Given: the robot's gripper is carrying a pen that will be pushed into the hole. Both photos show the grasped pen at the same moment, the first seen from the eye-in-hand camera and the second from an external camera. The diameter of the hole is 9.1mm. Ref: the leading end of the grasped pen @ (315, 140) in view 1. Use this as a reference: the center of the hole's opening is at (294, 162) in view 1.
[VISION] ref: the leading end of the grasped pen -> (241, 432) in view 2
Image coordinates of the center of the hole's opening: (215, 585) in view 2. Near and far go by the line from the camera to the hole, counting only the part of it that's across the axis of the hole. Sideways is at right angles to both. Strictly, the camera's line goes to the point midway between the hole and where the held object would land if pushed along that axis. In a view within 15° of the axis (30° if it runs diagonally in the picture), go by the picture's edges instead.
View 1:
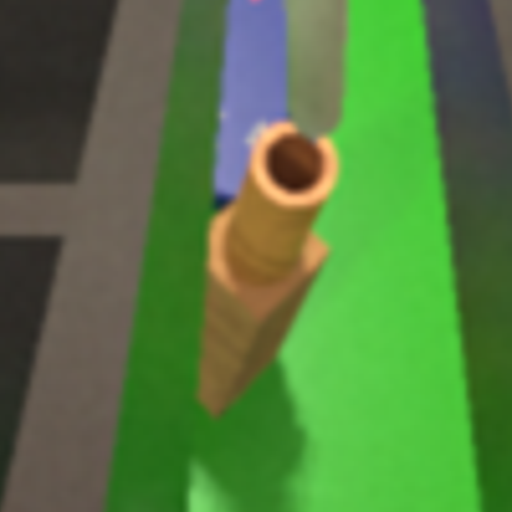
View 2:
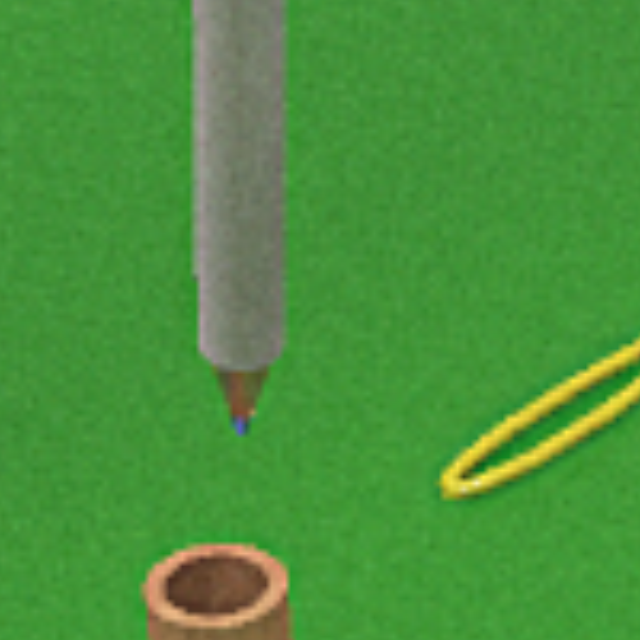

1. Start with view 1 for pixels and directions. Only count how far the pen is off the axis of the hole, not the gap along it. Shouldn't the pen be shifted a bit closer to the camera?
No
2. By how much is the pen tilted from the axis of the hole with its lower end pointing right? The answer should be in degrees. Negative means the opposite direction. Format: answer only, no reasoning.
7.9
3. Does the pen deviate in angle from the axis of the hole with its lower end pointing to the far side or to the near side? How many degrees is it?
6.8° to the far side
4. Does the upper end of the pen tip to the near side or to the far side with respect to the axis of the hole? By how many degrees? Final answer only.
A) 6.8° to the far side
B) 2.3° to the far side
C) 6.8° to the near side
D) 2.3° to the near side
C
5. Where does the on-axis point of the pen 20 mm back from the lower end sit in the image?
(316, 82)
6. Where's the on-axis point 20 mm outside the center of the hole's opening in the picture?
(319, 102)
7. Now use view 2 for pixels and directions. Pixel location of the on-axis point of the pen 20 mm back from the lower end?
(240, 258)
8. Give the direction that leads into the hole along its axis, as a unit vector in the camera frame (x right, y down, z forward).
[-0.03, 0.80, 0.60]
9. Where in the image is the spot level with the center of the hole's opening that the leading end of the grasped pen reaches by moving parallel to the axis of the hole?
(254, 580)
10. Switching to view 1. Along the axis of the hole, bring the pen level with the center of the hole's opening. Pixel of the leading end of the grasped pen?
(296, 186)
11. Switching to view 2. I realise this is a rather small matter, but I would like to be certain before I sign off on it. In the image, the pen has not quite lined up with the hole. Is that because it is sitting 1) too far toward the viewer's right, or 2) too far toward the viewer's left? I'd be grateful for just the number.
1
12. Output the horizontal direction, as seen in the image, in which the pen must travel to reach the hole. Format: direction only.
left
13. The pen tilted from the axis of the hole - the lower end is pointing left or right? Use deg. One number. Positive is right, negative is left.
-3.4
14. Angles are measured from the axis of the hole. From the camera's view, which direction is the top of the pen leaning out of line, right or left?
Right
